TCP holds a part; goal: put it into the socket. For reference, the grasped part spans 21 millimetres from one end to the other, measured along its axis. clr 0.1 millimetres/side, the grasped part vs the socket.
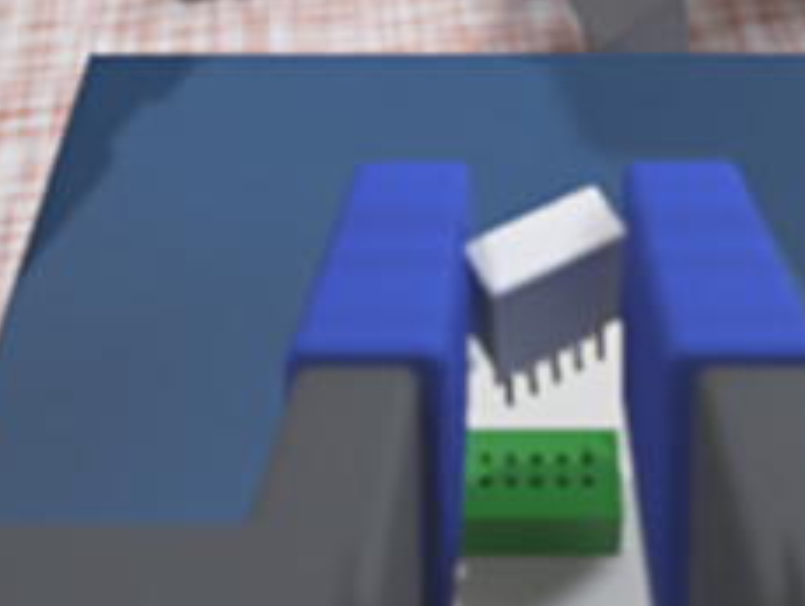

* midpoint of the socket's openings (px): [535, 470]
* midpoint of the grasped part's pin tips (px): [549, 371]
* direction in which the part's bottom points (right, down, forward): [0.04, 0.75, 0.66]
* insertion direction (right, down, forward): [0.00, 0.75, 0.66]
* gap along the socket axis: 9.7 mm
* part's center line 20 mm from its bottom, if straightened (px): [552, 244]
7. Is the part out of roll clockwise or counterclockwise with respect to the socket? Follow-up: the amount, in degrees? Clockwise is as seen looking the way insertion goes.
counterclockwise, 29°
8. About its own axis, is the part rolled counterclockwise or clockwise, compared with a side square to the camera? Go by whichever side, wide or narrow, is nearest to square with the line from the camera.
counterclockwise
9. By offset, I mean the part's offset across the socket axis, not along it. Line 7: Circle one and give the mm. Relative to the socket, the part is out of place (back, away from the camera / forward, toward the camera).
Back, away from the camera, 5.1 mm
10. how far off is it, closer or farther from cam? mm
farther, 5.1 mm
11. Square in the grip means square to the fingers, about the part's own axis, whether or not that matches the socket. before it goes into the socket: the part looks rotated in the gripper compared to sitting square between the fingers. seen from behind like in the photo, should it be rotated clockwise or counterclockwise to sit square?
clockwise
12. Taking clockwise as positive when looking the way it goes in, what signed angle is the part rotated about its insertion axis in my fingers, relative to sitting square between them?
-29°
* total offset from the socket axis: 5.2 mm
